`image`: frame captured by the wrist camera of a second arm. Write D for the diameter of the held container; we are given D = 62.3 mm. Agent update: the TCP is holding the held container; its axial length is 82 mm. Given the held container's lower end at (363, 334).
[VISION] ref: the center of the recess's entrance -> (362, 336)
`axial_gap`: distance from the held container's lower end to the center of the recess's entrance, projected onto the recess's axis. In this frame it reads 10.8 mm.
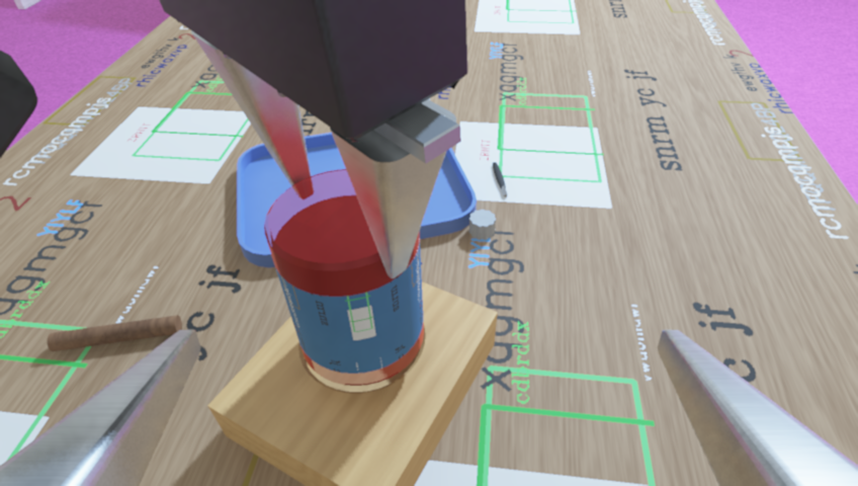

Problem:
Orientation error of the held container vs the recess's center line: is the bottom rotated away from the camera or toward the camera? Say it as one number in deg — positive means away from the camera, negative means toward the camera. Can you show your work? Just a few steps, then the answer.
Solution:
Bottom at (363, 334)
50 mm back along its center line: (351, 266)
If it were straight, that would be at (351, 266)
The difference has a component of 0.0 px away from the camera
At about 1.6 px/mm, that's 0.0 / 1.6 = 0.0 mm
Its tail end leans asin(0.0 / 50) = 0° that way
=> 0
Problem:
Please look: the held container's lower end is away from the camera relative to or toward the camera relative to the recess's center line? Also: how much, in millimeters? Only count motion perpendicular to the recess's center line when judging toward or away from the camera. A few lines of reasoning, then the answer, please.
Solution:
Bottom at (363, 334), recess at (362, 336)
Gap along the axis ≈ 10.8 mm
Pushed straight in, it lands at (365, 346)
Its miss has a component of 10.0 px toward the camera
Scale that way ≈ 1.54 px/mm
Offset = 10.0 / 1.54 = 6.5 mm
=> Toward, 6.5 mm
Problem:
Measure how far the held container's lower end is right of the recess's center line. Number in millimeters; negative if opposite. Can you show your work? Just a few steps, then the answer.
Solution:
Bottom at (363, 334), recess at (362, 336)
Gap along the axis ≈ 10.8 mm
Pushed straight in, it lands at (365, 346)
Its miss has a component of 1.3 px right
Scale that way ≈ 1.92 px/mm
Offset = 1.3 / 1.92 = 0.7 mm
=> 0.7
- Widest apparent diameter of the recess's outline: 120 px
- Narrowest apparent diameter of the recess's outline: 96 px
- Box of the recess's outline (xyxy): [302, 292, 421, 389]
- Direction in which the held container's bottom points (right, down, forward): [0.02, 0.72, 0.69]
